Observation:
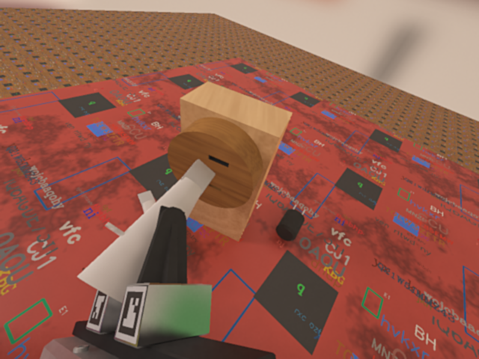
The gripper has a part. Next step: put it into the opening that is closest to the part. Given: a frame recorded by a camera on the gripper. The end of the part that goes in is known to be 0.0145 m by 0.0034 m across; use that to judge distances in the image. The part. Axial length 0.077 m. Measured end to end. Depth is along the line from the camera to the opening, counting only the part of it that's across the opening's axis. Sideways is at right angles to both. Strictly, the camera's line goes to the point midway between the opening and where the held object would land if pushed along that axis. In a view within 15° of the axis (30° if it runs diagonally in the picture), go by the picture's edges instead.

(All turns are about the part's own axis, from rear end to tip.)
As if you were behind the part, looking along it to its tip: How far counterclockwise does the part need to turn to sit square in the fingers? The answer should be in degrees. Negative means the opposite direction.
-10

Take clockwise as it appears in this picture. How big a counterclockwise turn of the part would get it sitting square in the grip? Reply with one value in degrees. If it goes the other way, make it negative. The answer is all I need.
-10

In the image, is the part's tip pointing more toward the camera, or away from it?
away
